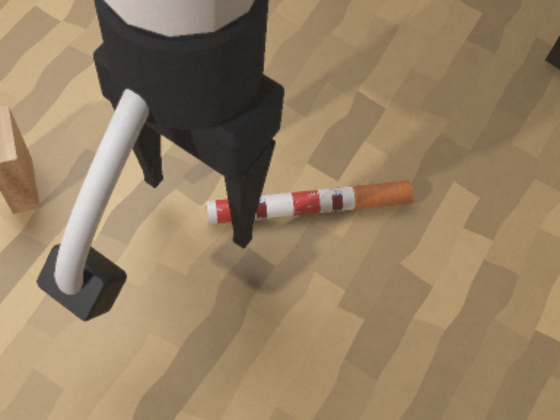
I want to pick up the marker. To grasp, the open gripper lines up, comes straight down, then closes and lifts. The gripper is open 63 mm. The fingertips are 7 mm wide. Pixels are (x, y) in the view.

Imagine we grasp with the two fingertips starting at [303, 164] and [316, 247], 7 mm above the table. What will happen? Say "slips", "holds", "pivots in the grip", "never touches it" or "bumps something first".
holds
